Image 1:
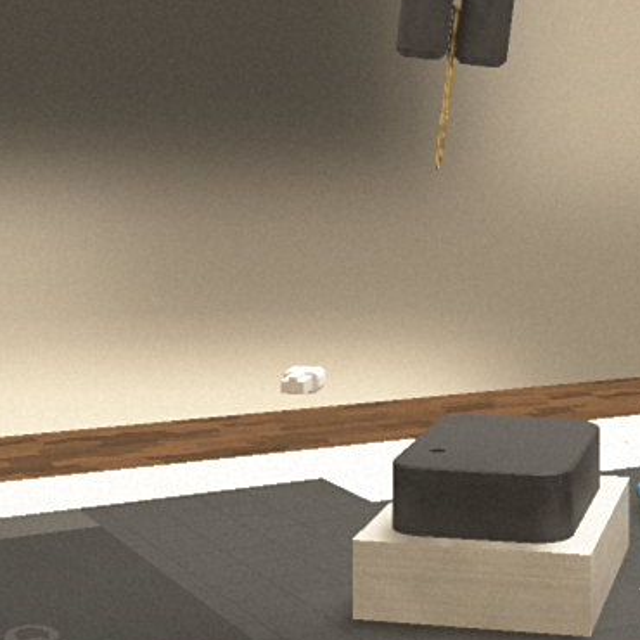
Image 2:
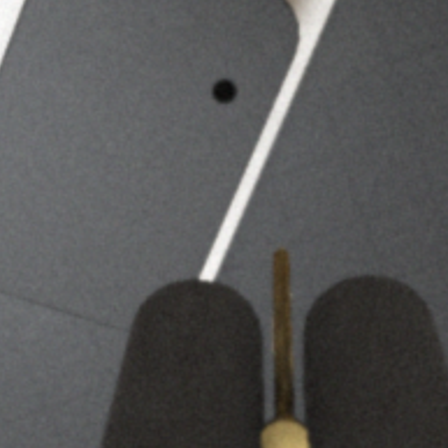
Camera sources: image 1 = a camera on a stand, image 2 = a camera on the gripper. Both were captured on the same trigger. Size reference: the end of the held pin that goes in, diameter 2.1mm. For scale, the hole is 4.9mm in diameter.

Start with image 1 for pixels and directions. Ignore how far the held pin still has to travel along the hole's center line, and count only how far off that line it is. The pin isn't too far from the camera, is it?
No, it isn't.
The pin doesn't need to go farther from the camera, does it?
Yes, it does.
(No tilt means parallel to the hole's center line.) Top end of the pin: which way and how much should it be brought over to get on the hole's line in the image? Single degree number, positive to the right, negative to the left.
-7°
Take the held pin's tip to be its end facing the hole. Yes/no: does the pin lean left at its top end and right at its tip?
no
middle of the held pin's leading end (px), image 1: [436, 169]
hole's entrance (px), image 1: [437, 450]
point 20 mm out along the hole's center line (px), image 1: [437, 384]
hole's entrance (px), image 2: [224, 91]
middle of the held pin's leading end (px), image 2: [281, 247]
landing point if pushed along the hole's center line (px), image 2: [225, 87]
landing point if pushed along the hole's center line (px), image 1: [437, 450]
